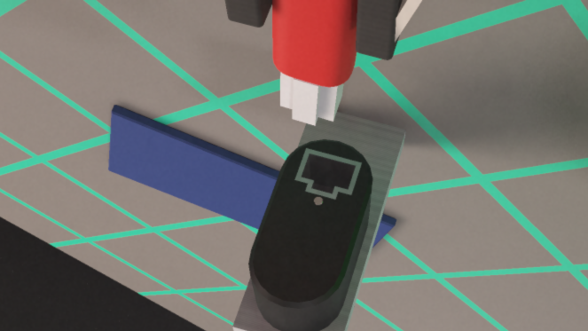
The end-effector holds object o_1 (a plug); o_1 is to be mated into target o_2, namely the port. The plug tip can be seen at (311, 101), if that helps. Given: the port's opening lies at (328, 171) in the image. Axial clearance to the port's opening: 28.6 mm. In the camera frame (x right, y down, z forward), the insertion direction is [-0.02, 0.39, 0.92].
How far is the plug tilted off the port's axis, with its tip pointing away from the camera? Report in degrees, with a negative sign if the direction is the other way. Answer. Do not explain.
1

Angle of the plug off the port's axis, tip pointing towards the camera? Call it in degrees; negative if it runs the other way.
-1

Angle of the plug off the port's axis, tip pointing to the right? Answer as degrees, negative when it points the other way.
-3

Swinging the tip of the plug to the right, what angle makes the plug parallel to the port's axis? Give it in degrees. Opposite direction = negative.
3

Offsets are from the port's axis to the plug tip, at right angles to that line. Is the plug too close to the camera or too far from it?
Too far

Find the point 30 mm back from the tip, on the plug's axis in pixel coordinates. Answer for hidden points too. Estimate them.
(317, 9)

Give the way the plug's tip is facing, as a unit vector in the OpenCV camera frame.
[-0.08, 0.37, 0.92]

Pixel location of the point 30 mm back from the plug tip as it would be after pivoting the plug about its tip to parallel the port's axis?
(307, 6)

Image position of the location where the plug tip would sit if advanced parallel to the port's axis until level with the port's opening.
(313, 167)
